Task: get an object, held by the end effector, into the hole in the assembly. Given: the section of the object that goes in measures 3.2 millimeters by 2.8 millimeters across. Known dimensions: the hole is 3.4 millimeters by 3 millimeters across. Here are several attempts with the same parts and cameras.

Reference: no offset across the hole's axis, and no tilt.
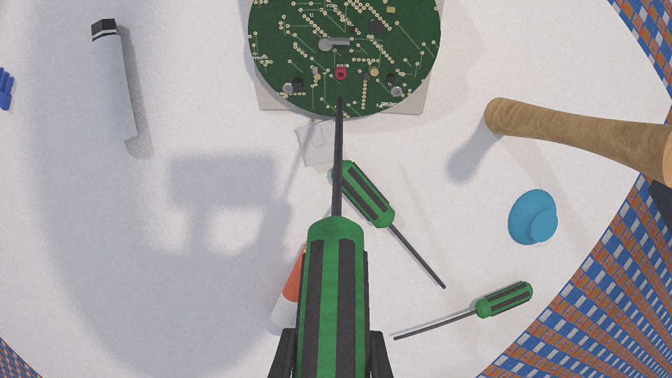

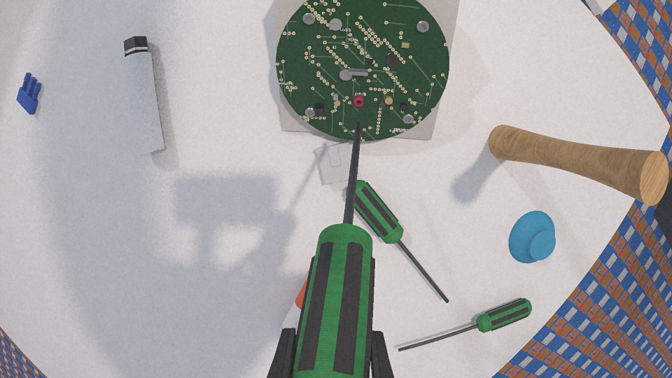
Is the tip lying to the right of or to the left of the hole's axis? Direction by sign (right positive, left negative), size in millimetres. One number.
0
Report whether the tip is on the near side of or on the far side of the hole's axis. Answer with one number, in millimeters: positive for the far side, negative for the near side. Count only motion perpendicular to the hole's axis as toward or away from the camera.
-6
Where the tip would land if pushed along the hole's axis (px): (359, 94)

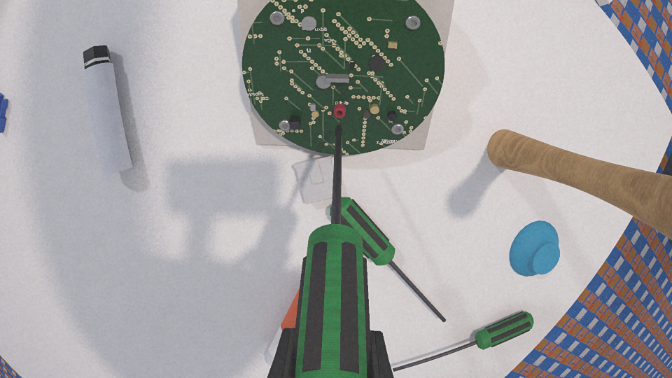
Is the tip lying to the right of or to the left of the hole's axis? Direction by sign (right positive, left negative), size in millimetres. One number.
0
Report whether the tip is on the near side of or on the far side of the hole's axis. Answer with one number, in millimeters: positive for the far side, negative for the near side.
3
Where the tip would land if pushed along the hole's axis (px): (339, 119)
